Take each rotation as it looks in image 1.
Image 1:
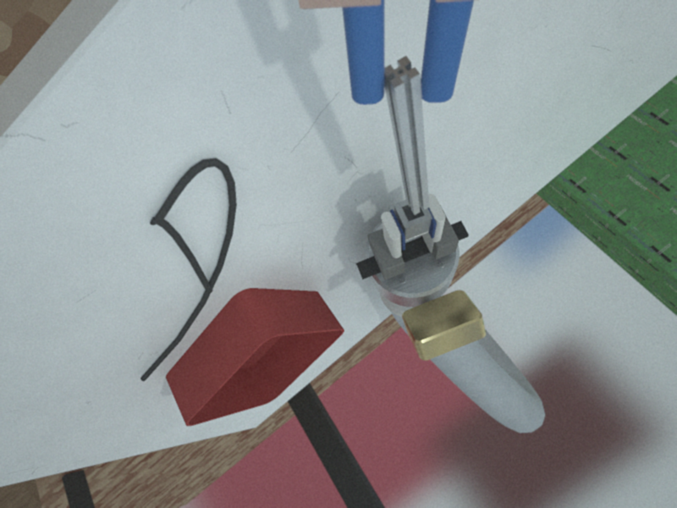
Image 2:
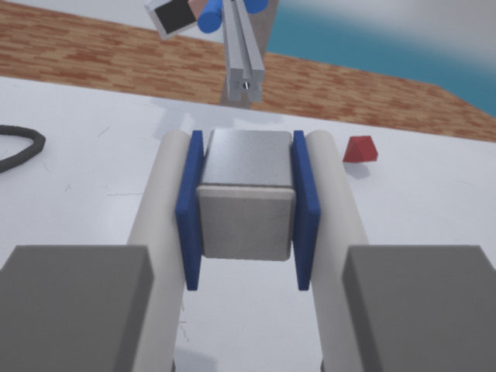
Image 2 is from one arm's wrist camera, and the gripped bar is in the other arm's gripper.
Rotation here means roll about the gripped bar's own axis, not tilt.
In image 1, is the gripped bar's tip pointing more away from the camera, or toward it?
Away
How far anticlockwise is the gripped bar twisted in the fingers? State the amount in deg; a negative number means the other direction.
28
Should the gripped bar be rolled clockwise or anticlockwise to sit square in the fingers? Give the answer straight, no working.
Clockwise
